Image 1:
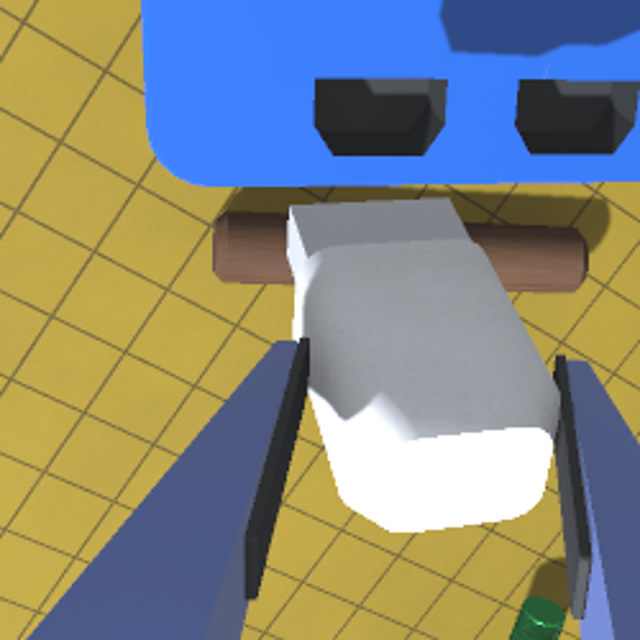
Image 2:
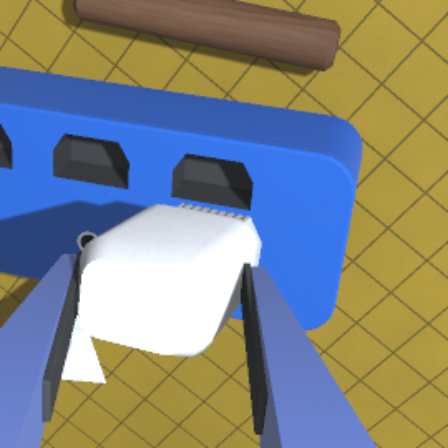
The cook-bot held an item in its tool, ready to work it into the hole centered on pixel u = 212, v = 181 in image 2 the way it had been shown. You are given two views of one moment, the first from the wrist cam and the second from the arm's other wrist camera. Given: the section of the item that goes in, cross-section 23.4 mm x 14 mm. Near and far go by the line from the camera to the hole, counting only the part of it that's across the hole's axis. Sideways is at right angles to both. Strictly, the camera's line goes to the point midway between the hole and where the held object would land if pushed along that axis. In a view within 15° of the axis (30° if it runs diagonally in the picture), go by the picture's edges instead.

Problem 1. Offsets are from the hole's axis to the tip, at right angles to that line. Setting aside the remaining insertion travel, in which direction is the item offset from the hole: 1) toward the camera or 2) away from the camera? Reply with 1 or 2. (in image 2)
1

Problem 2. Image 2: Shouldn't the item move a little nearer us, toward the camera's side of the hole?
No

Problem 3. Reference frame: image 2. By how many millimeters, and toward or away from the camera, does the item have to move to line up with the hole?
8.6 mm away from the camera.

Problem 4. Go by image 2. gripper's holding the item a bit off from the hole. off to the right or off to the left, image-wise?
to the right

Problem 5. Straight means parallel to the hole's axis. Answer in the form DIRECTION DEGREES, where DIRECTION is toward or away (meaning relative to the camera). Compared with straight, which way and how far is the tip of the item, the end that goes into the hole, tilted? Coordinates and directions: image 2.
away 9

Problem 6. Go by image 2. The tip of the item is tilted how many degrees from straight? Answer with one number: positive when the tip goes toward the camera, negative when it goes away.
-9°

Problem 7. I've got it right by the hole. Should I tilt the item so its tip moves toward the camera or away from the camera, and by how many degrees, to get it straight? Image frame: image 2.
Tip toward the camera, 9°

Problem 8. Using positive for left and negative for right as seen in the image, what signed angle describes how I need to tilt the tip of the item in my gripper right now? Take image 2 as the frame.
8°

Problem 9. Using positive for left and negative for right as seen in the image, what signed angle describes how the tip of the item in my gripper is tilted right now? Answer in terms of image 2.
-8°
